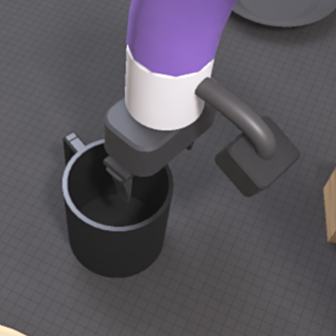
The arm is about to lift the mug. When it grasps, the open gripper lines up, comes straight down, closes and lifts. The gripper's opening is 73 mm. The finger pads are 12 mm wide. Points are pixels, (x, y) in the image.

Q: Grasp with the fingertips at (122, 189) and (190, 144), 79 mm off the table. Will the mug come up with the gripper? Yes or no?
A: Yes
